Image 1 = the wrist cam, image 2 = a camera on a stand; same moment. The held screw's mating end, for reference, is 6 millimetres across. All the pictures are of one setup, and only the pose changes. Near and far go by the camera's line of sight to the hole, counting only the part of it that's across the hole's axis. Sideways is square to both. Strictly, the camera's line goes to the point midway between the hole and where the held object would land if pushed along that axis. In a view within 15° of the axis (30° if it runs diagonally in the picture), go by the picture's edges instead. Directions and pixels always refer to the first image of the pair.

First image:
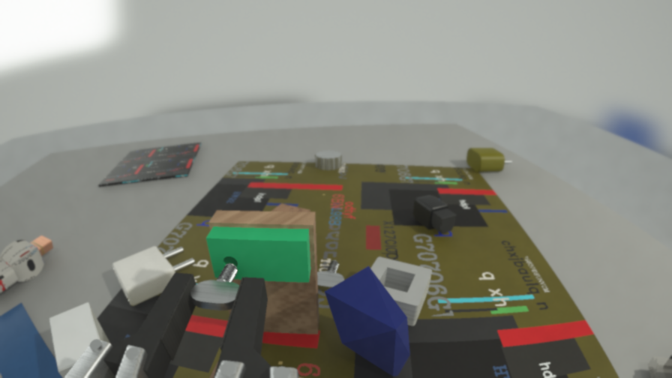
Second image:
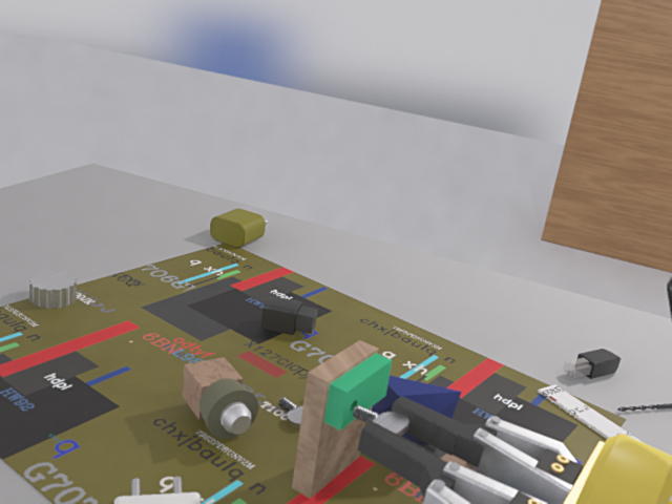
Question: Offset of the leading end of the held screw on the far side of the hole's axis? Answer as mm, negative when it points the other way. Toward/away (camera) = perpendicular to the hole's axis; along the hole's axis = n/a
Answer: 2
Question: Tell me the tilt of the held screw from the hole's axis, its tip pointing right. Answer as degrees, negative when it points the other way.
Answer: 3.7
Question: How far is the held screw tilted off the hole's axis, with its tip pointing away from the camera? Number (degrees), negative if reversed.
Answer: 3.4
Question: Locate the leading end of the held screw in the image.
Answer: (231, 269)
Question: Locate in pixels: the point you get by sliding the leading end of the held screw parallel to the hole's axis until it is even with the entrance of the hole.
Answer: (232, 267)
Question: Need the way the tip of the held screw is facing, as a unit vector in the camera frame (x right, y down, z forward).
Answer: [0.04, -0.33, 0.94]

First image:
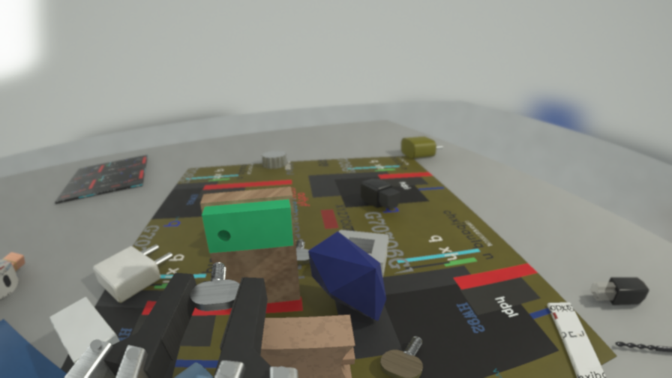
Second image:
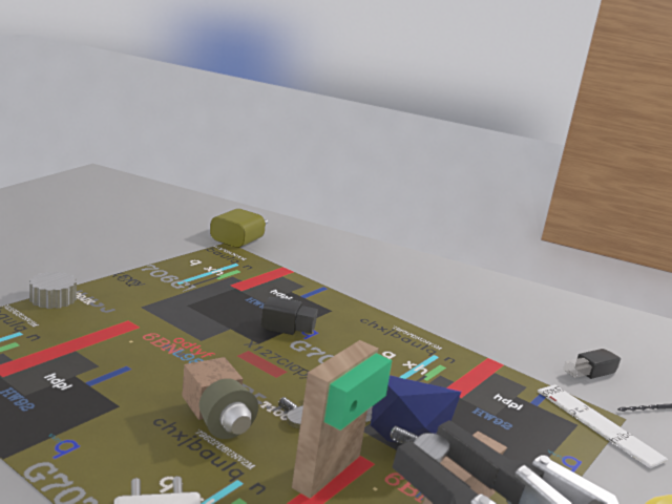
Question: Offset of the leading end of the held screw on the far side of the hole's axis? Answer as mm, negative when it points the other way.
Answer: 3
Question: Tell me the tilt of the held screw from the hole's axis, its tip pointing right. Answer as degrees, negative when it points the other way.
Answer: -1.7
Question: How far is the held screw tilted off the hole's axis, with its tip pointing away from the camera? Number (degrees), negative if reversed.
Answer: 1.1
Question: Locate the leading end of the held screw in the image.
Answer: (218, 267)
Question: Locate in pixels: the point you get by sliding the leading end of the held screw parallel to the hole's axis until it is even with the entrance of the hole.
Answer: (223, 240)
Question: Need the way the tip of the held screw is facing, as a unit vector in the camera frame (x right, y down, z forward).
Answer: [-0.24, -0.36, 0.90]

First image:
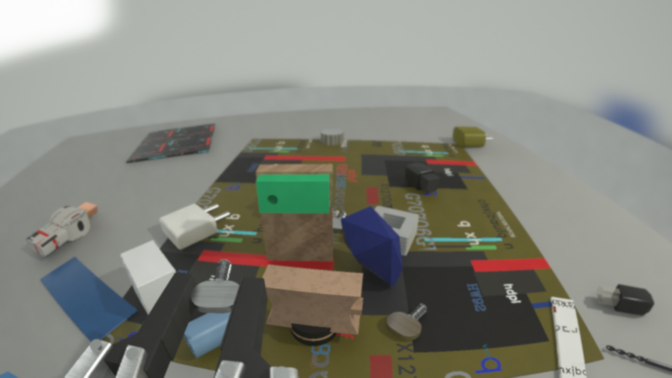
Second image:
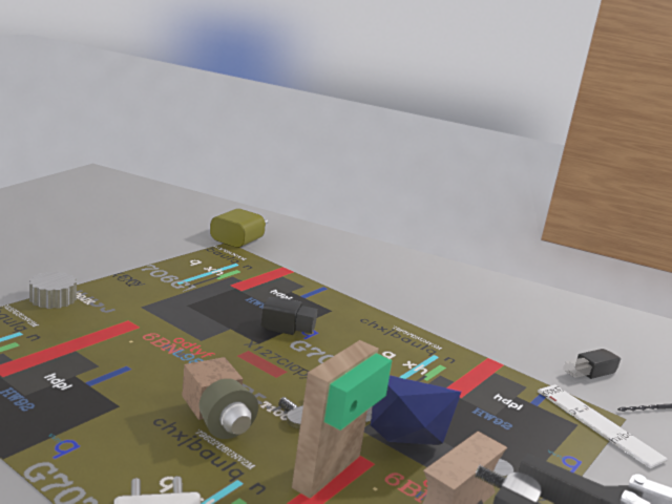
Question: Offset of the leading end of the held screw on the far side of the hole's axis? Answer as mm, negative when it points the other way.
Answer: -1
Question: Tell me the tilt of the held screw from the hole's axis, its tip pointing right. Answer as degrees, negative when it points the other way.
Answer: -5.5
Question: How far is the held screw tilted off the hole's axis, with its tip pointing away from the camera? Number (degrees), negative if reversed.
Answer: -0.8
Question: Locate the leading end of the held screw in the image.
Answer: (224, 264)
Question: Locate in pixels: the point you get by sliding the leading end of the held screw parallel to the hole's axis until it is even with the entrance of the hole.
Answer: (256, 192)
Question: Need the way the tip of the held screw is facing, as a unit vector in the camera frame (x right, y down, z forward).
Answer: [-0.08, -0.49, 0.87]

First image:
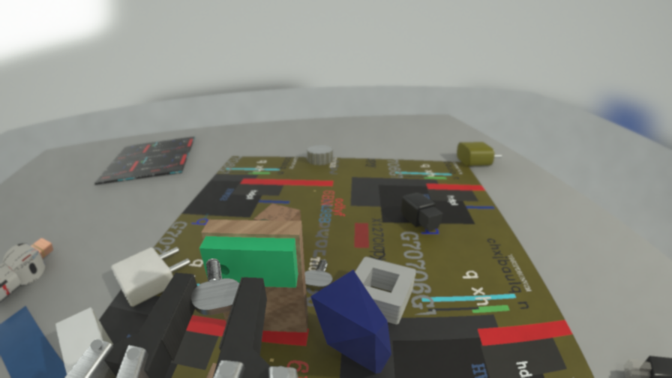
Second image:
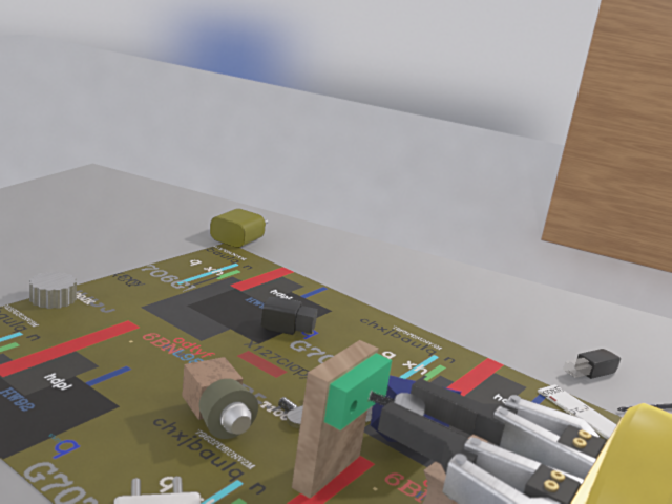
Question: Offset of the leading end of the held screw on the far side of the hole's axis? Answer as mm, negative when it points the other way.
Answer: -8
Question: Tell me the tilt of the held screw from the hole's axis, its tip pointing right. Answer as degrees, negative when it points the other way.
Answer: -21.2
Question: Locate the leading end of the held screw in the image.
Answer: (212, 263)
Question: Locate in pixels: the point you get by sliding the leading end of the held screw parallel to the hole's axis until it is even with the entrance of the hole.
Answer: (217, 252)
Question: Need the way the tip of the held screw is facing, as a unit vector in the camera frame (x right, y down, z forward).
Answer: [-0.35, -0.51, 0.78]
